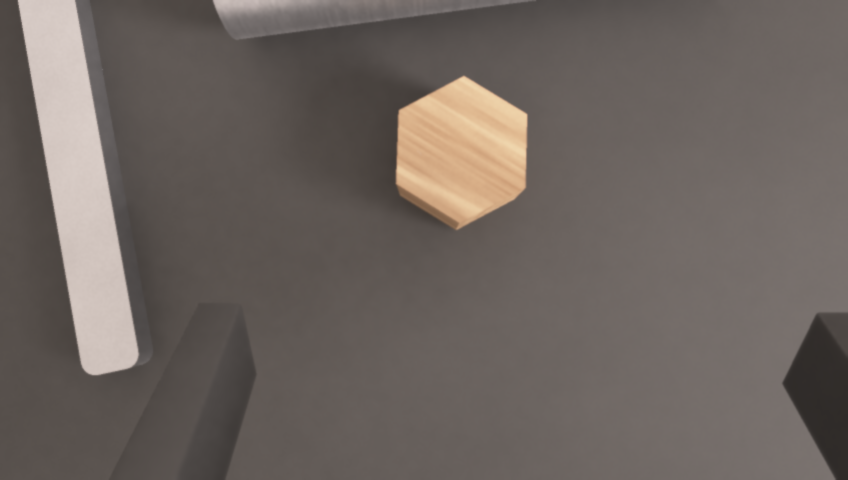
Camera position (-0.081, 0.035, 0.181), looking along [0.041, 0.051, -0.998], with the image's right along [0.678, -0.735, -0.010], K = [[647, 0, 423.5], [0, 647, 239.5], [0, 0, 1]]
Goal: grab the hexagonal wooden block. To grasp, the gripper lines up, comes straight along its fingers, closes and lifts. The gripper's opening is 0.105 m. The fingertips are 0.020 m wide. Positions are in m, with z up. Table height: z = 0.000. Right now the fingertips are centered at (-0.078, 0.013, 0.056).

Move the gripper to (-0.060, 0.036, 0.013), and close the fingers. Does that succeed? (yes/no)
no
